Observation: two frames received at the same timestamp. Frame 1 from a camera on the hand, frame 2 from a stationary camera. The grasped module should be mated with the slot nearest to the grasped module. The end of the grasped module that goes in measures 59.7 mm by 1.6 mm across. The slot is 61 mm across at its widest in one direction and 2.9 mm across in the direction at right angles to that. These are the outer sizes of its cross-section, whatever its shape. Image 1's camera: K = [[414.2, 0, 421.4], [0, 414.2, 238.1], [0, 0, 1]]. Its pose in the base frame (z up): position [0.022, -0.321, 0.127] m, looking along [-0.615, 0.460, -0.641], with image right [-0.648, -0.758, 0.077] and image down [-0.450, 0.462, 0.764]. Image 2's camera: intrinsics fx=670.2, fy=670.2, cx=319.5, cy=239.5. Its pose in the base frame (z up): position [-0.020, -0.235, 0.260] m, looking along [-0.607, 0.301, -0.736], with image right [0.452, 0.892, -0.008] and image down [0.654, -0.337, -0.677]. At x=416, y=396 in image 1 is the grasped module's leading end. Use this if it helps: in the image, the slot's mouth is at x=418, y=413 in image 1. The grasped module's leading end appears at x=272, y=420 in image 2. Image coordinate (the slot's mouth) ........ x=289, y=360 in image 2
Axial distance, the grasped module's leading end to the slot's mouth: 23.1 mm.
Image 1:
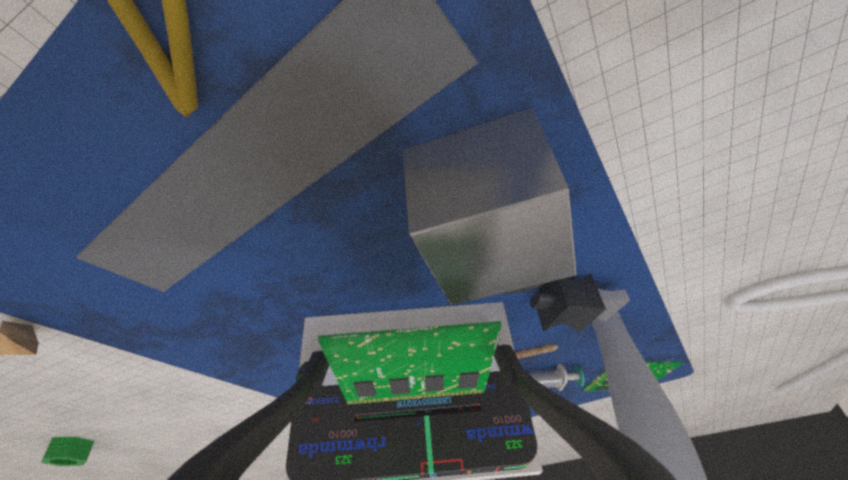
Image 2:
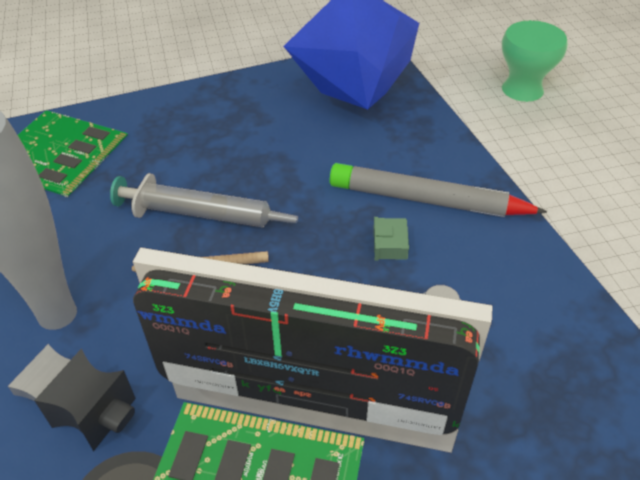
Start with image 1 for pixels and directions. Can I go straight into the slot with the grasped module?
Yes. It's lined up and straight, so push it straight in.

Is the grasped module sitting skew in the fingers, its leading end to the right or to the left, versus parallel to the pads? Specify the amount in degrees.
2° right

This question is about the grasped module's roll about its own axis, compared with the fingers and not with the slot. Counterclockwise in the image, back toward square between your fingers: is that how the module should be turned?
No

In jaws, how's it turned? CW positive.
-2°
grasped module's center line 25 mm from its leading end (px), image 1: x=414, y=374
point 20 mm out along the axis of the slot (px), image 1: x=416, y=398
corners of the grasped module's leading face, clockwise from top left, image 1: x=350, y=400, x=481, y=389, x=481, y=392, x=350, y=404
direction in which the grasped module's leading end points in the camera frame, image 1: [0.02, 0.64, 0.77]
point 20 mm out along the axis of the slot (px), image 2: x=274, y=412
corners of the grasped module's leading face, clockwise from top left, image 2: x=186, y=402, x=361, y=437, x=361, y=439, x=187, y=404
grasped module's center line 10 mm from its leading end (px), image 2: x=264, y=449
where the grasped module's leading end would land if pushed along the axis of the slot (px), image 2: x=290, y=360
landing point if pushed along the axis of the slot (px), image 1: x=417, y=413
